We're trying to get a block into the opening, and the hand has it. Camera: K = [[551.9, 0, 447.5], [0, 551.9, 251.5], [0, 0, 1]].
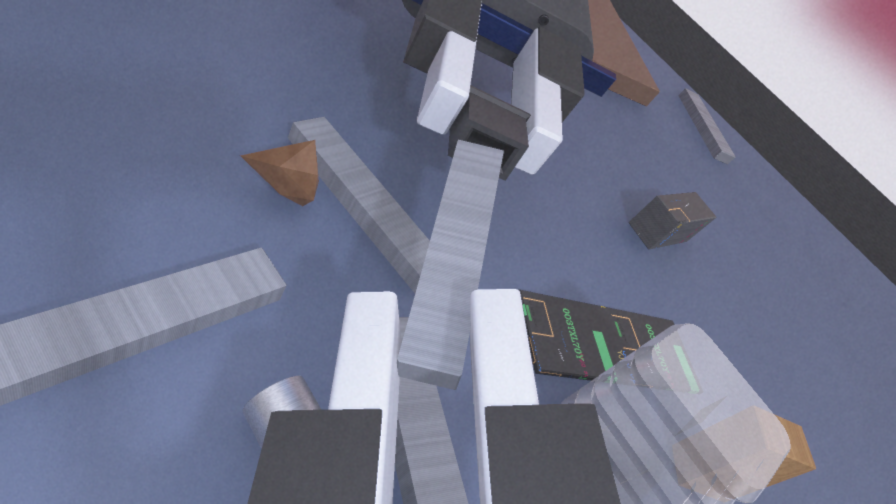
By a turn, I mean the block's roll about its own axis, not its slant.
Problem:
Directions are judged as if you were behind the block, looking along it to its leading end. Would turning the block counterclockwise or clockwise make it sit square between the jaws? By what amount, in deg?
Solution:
counterclockwise, 9.3°

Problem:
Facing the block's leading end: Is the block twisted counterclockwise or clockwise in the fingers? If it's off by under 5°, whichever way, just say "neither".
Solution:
counterclockwise

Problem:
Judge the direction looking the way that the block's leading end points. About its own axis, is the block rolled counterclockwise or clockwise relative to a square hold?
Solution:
clockwise

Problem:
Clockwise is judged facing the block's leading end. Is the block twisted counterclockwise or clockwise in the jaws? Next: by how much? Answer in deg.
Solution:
counterclockwise, 9.3°
